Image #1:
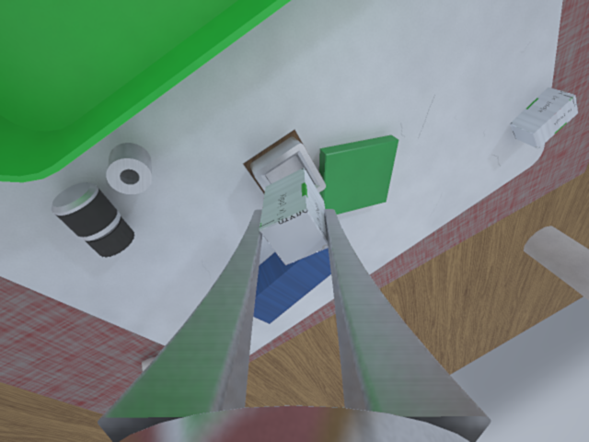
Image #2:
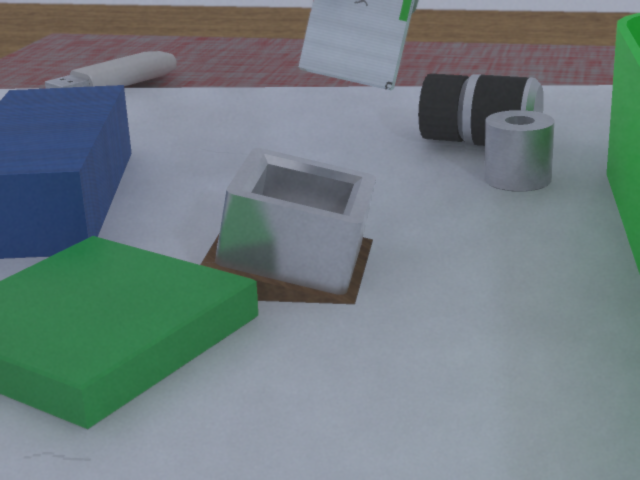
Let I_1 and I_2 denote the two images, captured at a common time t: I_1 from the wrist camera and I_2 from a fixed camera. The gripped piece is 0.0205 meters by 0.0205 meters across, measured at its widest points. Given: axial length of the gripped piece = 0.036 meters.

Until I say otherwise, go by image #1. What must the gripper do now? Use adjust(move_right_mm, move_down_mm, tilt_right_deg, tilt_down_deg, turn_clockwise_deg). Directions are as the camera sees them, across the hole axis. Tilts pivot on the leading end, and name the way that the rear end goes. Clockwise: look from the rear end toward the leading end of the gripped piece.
adjust(4.6, 2.8, 14, -8, 0)
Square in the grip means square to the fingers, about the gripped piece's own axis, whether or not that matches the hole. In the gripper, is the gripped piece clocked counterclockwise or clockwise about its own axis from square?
Counterclockwise
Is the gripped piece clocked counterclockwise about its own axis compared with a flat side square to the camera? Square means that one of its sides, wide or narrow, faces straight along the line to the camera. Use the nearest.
Yes
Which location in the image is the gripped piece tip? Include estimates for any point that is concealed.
(295, 193)
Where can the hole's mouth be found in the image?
(291, 181)
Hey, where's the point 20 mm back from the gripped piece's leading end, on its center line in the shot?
(295, 216)
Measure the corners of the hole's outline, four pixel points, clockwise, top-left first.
(265, 176), (298, 154), (316, 185), (285, 205)
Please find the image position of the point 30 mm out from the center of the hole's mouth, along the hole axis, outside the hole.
(306, 201)
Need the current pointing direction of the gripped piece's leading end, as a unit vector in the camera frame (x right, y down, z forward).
[0.00, -0.57, 0.82]
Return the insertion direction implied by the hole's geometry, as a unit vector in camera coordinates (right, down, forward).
[-0.25, -0.43, 0.87]
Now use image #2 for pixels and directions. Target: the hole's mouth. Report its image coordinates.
(304, 183)
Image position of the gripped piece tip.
(347, 80)
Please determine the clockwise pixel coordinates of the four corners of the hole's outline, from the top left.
(269, 157), (355, 177), (343, 211), (250, 189)
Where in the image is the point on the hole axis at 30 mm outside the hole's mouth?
(328, 60)
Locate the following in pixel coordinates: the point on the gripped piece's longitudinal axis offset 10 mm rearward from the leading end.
(357, 36)
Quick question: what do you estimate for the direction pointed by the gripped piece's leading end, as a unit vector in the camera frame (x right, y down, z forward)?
[-0.22, 0.96, 0.15]
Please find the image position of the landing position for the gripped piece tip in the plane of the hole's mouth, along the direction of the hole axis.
(326, 184)
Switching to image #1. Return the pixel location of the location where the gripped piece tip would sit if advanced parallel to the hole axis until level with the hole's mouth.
(283, 176)
